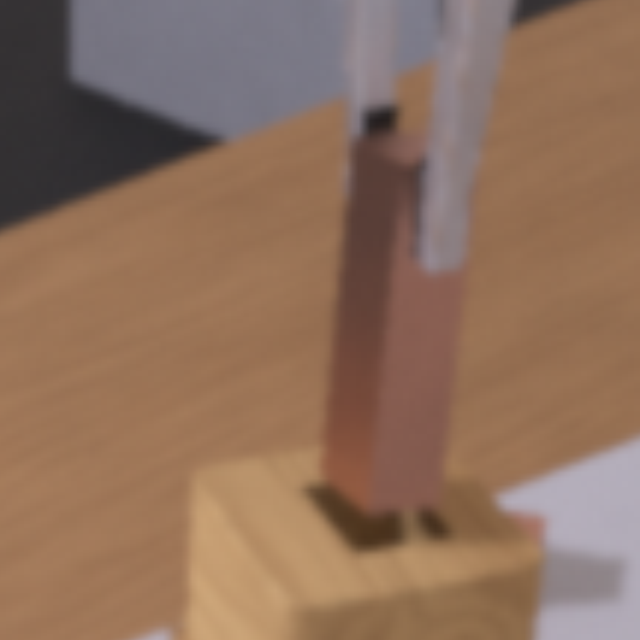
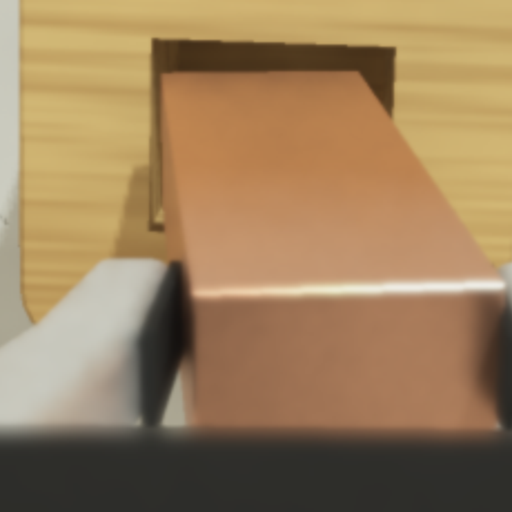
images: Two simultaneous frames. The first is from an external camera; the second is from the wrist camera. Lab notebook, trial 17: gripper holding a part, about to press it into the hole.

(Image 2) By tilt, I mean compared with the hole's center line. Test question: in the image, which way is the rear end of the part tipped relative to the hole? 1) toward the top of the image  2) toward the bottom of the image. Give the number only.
2

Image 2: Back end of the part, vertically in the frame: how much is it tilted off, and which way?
5.8°, down

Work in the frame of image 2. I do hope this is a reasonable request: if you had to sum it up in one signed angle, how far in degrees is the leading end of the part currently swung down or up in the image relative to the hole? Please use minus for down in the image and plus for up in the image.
+5.8°

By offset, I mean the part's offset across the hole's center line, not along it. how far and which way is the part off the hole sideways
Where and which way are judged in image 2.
1.2 mm left

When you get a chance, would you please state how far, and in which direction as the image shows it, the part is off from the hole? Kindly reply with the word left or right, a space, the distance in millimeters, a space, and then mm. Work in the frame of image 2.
left 1.2 mm

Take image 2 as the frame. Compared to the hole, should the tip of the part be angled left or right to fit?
Right.

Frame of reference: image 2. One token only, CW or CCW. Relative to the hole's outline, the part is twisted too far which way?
CCW

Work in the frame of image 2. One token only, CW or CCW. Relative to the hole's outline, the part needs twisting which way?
CW

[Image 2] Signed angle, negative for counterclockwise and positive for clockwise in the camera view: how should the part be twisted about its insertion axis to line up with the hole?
1.5°
